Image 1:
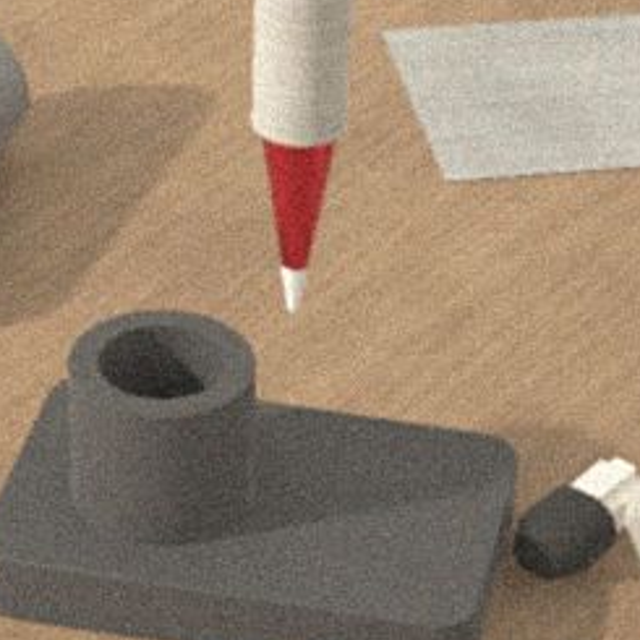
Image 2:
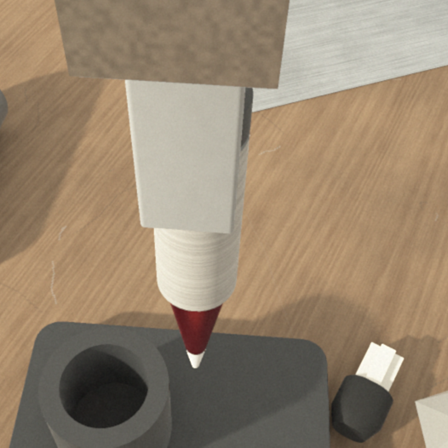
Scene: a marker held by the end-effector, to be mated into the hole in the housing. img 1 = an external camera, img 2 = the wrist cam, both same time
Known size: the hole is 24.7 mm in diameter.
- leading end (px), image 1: [293, 309]
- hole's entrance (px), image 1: [162, 361]
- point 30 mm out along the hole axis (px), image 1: [160, 228]
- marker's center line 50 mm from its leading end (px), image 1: [301, 66]
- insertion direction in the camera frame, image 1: [-0.07, 0.76, 0.64]
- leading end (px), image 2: [195, 364]
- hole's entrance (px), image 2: [103, 384]
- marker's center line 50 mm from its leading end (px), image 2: [197, 244]
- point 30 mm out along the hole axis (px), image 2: [91, 333]
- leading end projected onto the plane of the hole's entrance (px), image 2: [195, 390]
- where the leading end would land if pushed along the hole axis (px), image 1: [291, 379]
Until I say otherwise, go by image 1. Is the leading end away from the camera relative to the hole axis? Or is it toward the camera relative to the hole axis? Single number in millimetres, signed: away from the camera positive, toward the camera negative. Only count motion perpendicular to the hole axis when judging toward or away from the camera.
-5
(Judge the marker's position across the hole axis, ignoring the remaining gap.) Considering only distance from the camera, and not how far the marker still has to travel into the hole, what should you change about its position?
Move it farther from the camera
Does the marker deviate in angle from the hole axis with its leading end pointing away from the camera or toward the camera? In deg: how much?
toward, 3°
